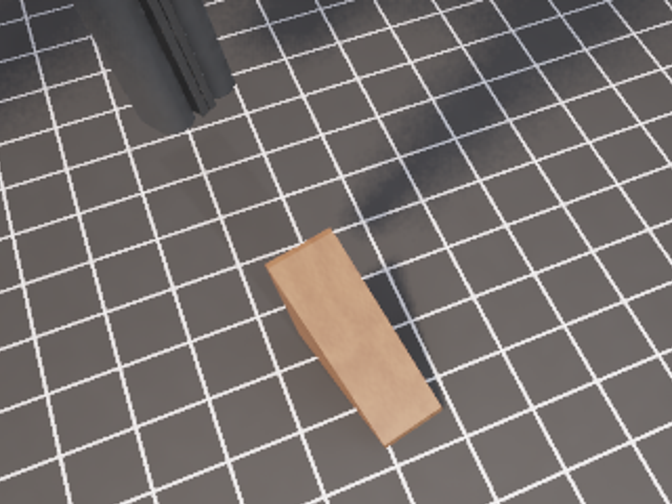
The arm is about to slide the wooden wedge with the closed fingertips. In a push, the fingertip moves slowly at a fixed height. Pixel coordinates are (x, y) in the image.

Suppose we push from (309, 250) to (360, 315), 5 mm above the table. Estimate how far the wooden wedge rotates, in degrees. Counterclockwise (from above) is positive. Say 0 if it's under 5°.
-9

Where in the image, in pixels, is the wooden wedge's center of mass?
(348, 334)

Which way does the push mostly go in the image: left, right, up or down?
down
